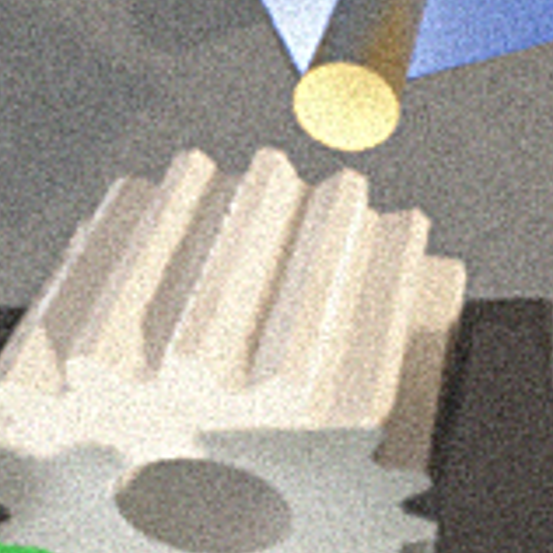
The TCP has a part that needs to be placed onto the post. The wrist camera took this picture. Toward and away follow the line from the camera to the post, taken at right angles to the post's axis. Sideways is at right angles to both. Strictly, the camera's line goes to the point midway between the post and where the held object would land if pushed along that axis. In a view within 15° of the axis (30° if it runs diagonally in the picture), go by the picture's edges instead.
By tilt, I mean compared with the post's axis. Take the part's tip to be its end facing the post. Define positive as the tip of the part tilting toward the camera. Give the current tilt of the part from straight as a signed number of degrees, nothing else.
4
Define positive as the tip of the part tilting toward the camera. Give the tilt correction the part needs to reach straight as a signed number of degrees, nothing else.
-4
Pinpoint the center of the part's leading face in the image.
x=278, y=298
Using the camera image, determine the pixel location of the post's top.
x=346, y=107
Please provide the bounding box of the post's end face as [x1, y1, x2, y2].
[295, 63, 397, 148]
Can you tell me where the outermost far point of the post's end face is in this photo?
x=333, y=145
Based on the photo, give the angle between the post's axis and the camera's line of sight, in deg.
35°
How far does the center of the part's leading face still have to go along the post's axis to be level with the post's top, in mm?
34.8 mm
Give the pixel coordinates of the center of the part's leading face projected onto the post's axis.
x=279, y=302
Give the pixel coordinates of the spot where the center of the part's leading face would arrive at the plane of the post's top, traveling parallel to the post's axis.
x=346, y=103
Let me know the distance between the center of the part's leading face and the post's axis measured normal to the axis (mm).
0.5 mm
